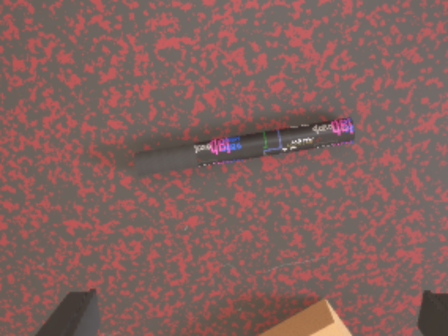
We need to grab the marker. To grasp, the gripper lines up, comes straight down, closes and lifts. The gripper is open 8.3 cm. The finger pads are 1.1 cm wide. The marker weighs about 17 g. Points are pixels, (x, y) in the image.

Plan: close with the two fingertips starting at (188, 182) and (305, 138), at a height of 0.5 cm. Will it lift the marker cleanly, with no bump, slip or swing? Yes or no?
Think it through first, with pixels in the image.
Way in: a finger hits the marker at (310, 139).
Answer: No
